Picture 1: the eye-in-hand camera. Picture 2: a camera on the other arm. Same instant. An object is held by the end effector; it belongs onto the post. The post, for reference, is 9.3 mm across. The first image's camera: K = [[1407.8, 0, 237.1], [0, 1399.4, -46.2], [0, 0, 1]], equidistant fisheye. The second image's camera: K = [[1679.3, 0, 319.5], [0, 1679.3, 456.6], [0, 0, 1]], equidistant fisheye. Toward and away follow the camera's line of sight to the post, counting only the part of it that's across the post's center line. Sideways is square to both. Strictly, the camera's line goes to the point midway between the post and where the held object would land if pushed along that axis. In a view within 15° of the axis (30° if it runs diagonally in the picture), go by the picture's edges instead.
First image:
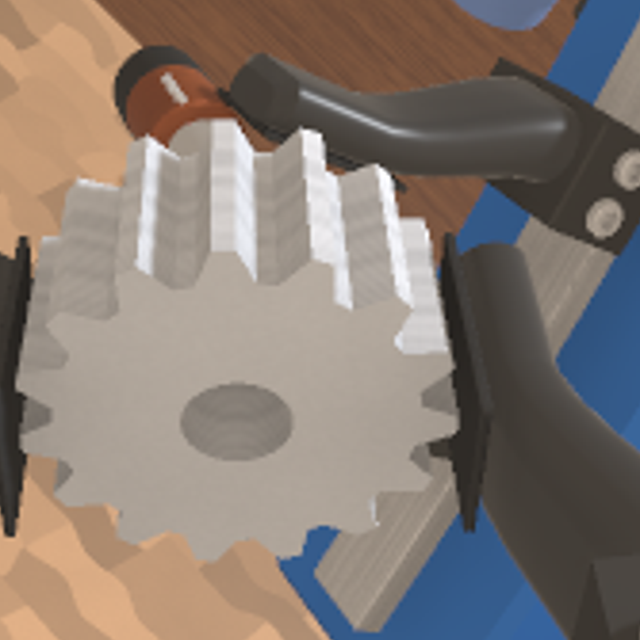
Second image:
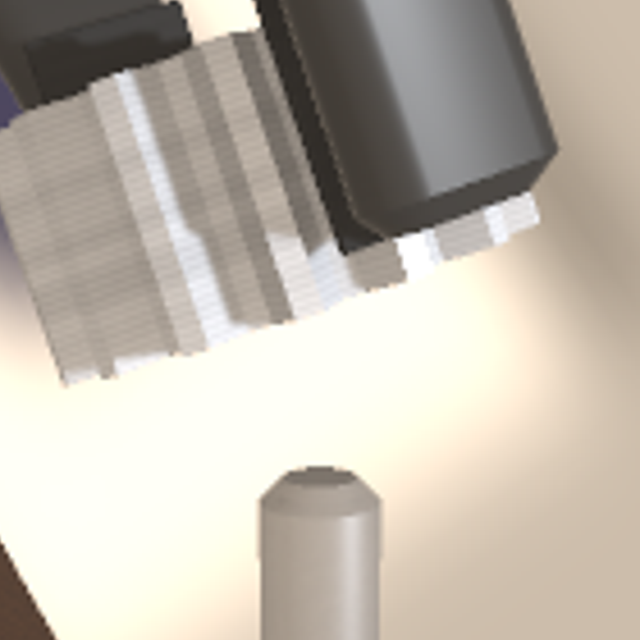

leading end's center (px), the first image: (235, 285)
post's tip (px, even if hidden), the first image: (264, 245)
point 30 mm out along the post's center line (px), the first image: (353, 373)
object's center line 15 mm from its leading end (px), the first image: (236, 388)
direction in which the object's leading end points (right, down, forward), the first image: [-0.01, -0.44, 0.90]
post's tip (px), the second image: (319, 476)
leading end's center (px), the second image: (299, 297)
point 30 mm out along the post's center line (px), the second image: (319, 78)
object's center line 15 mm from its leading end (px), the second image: (236, 115)
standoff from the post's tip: 12.6 mm
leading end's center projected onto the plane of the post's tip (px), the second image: (299, 454)
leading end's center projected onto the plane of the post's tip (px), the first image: (206, 236)
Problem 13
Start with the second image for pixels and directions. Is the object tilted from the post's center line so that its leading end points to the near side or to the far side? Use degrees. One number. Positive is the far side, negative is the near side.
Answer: -5.6
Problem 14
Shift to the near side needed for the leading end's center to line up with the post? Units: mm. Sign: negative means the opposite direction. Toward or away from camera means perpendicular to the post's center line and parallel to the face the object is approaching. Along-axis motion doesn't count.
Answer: 6.4
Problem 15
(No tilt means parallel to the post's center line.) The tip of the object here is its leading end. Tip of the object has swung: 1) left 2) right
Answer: 2
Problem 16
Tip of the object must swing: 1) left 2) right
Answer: 1
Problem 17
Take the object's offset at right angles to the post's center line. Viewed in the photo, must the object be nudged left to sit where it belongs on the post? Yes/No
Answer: No
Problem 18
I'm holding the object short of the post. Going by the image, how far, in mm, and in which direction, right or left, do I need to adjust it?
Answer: 1.6 mm, right
